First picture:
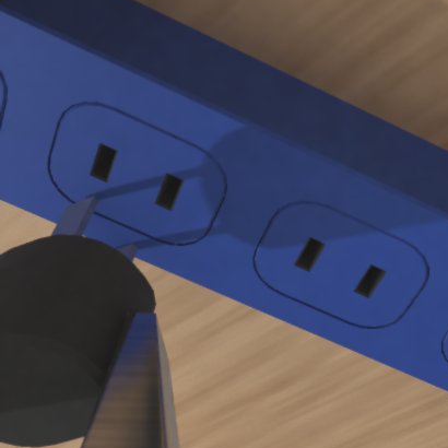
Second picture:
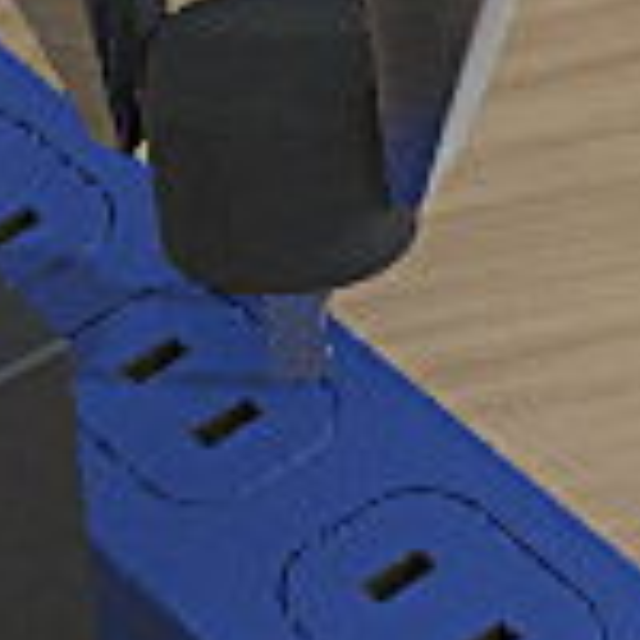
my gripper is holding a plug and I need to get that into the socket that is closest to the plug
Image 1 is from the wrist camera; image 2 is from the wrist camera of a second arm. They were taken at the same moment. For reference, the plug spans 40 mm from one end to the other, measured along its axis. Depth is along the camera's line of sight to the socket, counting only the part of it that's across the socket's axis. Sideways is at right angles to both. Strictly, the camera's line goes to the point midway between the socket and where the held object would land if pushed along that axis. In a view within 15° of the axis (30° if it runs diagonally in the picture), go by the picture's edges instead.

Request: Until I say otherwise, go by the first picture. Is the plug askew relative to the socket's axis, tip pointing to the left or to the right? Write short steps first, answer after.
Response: Tip at x=103, y=226
30 mm back along its center line: x=46, y=348
If it were straight, that would be at x=27, y=342
The difference has a component of 19.8 px to the right
At about 6.4 px/mm, that's 19.8 / 6.4 = 3.1 mm
Its rear end leans asin(3.1 / 30) = 6° that way, so its tip points to the left
=> Left
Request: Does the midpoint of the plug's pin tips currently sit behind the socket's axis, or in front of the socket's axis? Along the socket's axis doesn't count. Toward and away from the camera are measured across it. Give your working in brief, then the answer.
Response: The first picture: tip at x=103, y=226, socket at x=136, y=177
The second picture: tip at x=302, y=338, socket at x=190, y=390
Let g be the gap along the axis, d the offset away from the first picture's camera, and s the offset to the right in the first picture
s ≈ -0.2 mm
In the first picture it looks 11.1 mm out along the axis: 0.68 g + 0.73 d = 11.1
In the second picture it looks 12.9 mm across the axis (right is positive): 0.89 d - 0.45 s = 12.9
Solving: g = 0.9 mm, d = 14.4 mm
=> Behind
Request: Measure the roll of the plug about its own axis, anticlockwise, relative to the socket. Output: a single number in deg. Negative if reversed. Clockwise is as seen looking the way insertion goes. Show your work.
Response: Across its tip, its midline runs from x=80, y=199 to x=125, y=251
Matched to the socket, that would run from x=66, y=213 to x=139, y=239
So it's rolled about 40° clockwise
=> -40
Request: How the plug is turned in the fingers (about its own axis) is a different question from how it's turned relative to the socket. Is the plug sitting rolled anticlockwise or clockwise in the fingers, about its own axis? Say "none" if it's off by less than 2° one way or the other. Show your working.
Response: Across its tip, its midline runs from x=80, y=199 to x=125, y=251
Square in the fingers, that would run from x=95, y=197 to x=111, y=253
So it's rolled about 24° anticlockwise
=> Anticlockwise
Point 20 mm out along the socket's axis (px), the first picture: x=90, y=248
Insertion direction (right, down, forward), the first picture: [0.13, -0.57, 0.81]
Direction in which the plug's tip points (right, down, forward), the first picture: [0.03, -0.61, 0.79]
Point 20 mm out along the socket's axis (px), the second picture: x=184, y=261
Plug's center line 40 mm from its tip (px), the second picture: x=271, y=47
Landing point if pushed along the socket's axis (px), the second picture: x=302, y=343
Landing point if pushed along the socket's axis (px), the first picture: x=105, y=223
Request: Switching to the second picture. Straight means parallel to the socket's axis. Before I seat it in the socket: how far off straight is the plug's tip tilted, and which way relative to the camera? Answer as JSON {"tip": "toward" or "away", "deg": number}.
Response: {"tip": "toward", "deg": 4}
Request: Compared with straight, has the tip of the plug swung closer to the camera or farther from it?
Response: closer
